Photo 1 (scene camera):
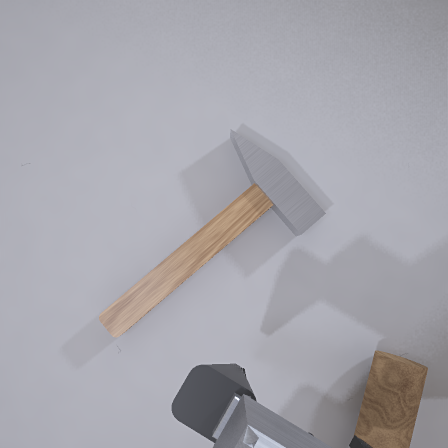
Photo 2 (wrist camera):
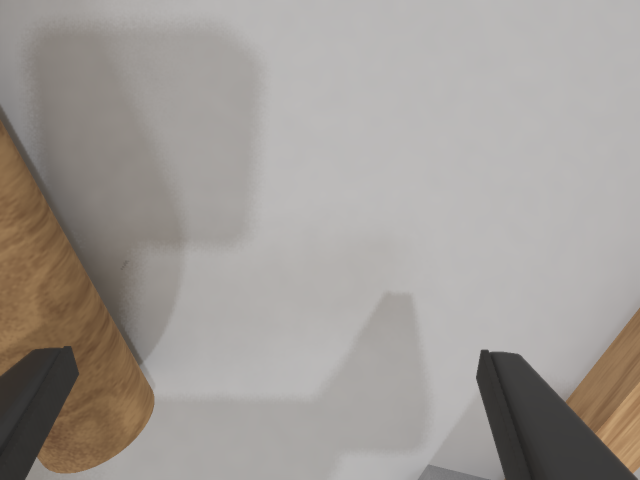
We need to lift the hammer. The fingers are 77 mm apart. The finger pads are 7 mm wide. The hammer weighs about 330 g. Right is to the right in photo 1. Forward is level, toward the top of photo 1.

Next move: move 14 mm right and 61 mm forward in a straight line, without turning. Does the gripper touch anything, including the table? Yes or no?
No
